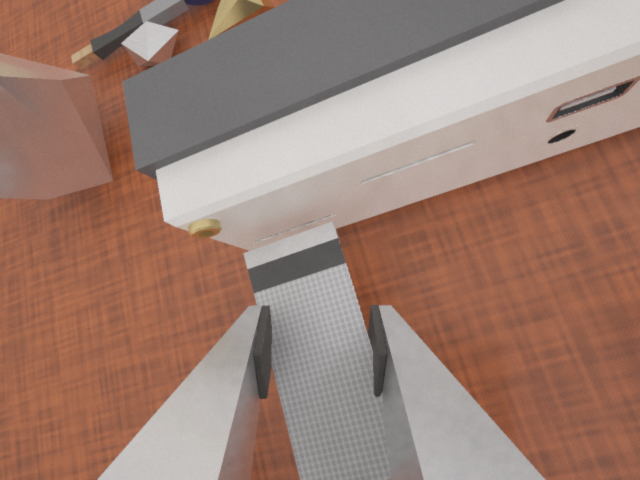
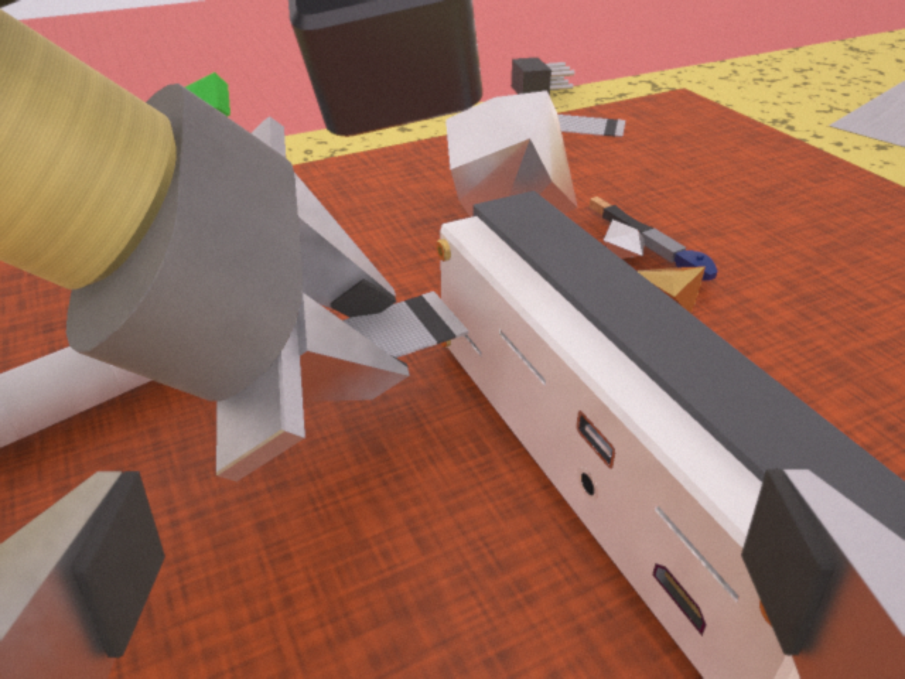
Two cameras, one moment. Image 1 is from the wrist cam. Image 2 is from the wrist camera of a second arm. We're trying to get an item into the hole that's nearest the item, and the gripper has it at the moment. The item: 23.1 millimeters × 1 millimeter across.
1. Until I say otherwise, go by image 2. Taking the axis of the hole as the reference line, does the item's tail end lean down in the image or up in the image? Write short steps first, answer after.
Tip at (450, 311)
20 mm back along its center line: (388, 331)
If it were straight, that would be at (387, 329)
The difference has a component of 2.5 px down in the image
At about 3.49 px/mm, that's 2.5 / 3.49 = 0.7 mm
Its tail end leans asin(0.7 / 20) = 2° that way, so its tip points up in the image
Answer: down

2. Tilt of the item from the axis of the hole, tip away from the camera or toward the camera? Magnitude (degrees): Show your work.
If it were straight, the item would be seen about 69° from end-on
It's seen about 70° from end-on
Its tail end leans 70 - 69 = 1° away from the camera, so its tip points toward the camera
Answer: toward, 1°

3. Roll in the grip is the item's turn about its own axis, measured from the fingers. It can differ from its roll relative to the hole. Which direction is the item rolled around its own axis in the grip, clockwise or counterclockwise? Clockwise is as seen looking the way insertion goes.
counterclockwise

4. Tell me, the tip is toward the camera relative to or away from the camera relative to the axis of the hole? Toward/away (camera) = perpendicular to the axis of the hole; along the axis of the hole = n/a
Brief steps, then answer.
Image 2: tip at (450, 311), hole at (463, 332)
Image 1: tip at (287, 238), hole at (292, 229)
Let g be the gap along the axis, d the offset away from image 2's camera, and s the offset downward in image 2
s ≈ -7.2 mm
In image 2 it looks 1.8 mm out along the axis: 0.93 g + 0.36 d + 0.01 s = 1.8
In image 1 it looks -1.6 mm across the axis (right is positive): -0.57 d + 0.82 s = -1.6
Solving: g = 4.9 mm, d = -7.6 mm
Answer: toward

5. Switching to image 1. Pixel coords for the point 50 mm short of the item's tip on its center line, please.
(350, 464)

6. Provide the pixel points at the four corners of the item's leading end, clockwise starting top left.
(243, 253), (332, 221), (333, 222), (245, 253)

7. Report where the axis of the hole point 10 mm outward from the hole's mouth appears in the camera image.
(301, 264)

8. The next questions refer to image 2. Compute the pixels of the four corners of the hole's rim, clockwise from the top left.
(446, 310), (481, 352), (481, 356), (446, 314)

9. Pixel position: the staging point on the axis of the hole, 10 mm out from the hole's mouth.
(433, 341)

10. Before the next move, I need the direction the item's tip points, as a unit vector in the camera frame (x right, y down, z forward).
[0.89, -0.30, 0.33]

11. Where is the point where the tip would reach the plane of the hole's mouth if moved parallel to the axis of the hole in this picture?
(465, 307)

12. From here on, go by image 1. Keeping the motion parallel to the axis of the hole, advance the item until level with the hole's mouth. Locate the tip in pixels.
(282, 218)
